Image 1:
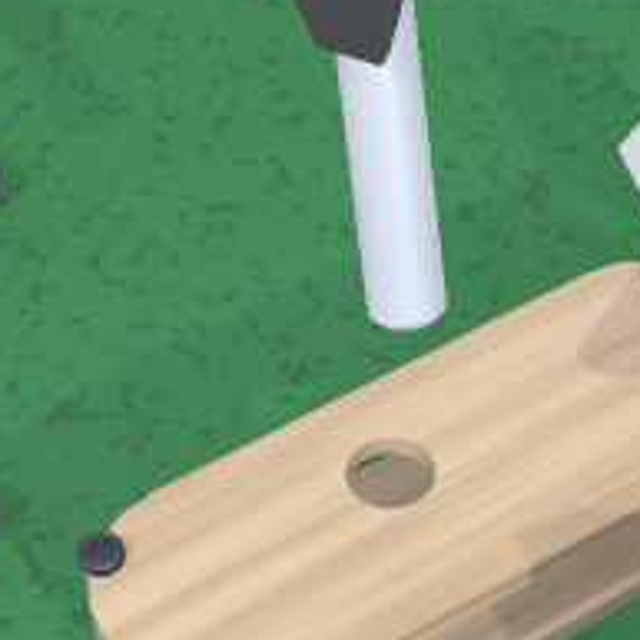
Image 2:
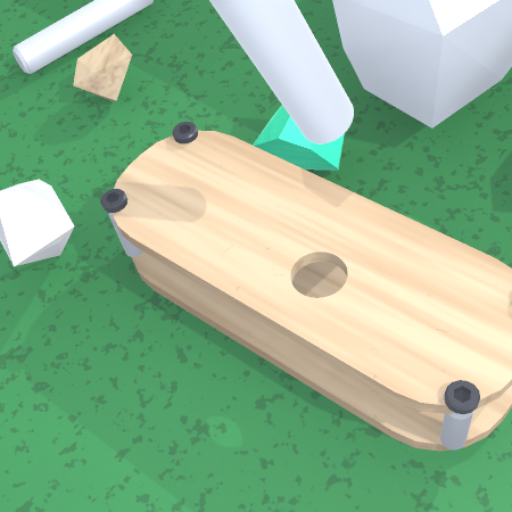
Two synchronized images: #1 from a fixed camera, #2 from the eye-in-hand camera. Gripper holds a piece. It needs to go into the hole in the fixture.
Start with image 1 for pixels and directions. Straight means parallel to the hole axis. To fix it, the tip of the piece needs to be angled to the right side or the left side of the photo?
It needs to be angled to the left side.
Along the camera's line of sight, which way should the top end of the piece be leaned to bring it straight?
Toward the camera
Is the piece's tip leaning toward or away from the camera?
It's leaning toward the camera.
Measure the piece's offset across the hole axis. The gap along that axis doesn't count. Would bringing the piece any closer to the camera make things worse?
Yes
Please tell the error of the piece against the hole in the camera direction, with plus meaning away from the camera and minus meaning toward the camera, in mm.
-5.4 mm
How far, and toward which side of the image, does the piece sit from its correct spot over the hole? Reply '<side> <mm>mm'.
right 2.5mm
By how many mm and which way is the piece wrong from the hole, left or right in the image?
2.5 mm right
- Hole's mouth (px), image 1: (390, 472)
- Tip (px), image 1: (408, 316)
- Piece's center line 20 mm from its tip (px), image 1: (390, 162)
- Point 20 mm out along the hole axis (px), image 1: (388, 372)
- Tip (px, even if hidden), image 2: (329, 122)
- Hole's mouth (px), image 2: (318, 274)
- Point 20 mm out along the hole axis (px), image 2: (312, 209)
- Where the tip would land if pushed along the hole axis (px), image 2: (338, 256)
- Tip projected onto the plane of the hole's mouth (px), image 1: (410, 505)
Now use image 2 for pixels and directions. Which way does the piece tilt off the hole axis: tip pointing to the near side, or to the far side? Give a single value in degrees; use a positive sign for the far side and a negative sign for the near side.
+12
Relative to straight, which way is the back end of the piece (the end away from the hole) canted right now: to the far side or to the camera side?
Camera side
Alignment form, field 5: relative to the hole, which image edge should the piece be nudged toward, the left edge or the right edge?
Left edge
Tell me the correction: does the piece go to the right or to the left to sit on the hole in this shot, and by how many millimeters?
To the left, 4.3 millimeters
